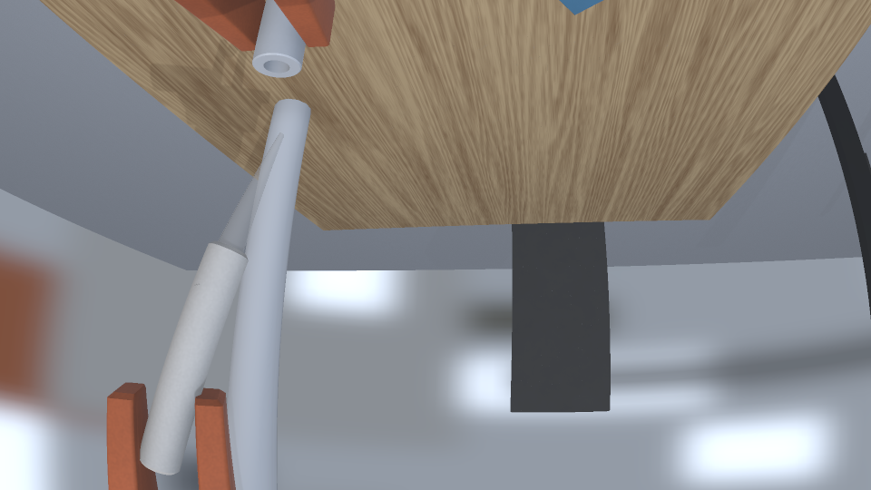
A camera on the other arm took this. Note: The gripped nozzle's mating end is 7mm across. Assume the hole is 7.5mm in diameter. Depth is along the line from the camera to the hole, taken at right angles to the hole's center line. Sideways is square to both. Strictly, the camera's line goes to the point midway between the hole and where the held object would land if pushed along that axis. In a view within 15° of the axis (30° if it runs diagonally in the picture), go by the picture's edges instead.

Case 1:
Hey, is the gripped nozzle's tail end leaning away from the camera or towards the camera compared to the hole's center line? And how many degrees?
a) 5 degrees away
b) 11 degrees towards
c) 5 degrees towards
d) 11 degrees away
c
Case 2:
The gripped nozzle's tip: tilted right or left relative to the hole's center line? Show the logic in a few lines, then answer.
Tip at [281, 134]
50 mm back along its center line: [205, 310]
If it were straight, that would be at [266, 324]
The difference has a component of 60.6 px left
At about 3.93 px/mm, that's 60.6 / 3.93 = 15.4 mm
Its tail end leans asin(15.4 / 50) = 18° that way, so its tip points right
Answer: right
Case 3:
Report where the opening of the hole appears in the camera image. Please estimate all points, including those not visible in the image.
[276, 66]
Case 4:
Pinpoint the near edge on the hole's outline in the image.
[277, 60]
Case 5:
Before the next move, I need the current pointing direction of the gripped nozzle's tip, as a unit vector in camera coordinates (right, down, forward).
[0.28, -0.91, 0.31]
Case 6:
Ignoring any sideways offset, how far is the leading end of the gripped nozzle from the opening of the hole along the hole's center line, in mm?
19.5 mm
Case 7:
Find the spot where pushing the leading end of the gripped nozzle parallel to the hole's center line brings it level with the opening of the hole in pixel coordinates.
[291, 70]
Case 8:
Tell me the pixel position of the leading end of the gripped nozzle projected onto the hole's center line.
[266, 131]
